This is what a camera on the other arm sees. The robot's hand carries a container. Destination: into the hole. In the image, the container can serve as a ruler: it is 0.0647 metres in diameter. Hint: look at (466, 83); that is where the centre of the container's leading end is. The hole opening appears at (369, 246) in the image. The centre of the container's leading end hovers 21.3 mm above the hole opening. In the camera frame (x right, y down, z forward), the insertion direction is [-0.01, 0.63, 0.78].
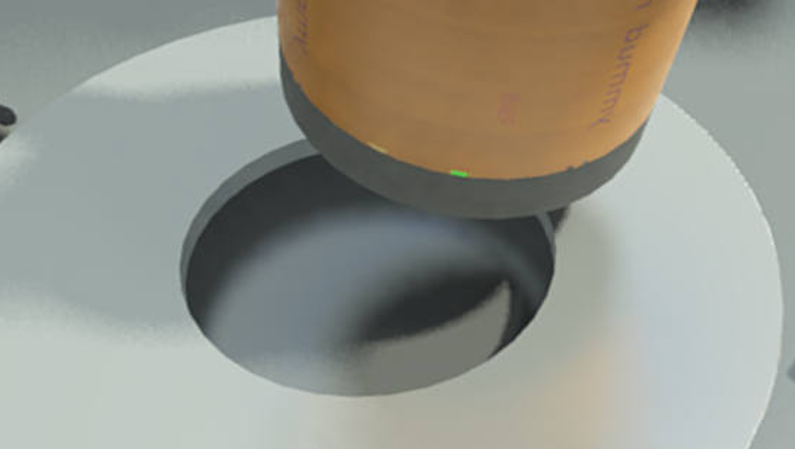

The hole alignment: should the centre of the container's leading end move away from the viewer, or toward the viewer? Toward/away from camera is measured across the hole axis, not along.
Toward

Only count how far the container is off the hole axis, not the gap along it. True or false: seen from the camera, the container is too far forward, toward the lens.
False

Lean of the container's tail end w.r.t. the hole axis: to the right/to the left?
Right

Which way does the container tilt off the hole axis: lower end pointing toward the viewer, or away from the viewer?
Away

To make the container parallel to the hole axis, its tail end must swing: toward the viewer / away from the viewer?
Away

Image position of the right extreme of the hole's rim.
(554, 238)

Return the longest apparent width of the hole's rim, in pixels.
377 px

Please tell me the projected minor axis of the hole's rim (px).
266 px

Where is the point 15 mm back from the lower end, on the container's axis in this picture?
(478, 14)

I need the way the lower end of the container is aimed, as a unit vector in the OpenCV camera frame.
[-0.14, 0.52, 0.84]

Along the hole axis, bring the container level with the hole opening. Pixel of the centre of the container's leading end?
(465, 175)

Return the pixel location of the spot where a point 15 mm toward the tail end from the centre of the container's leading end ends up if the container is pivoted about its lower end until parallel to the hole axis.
(466, 6)
